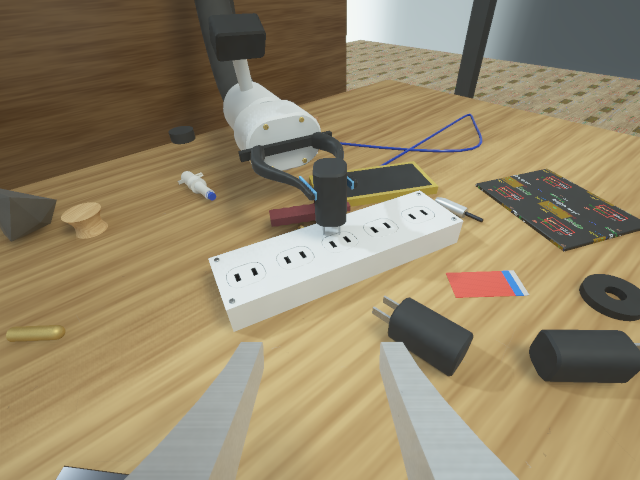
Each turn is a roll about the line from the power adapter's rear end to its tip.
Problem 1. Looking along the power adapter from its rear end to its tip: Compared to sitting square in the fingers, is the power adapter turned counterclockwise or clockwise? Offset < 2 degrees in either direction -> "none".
Clockwise
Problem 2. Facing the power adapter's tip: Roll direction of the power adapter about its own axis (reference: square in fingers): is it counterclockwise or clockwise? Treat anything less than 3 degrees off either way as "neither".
Counterclockwise
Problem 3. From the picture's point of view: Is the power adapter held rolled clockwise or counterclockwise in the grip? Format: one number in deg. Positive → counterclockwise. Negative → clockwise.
-28.2
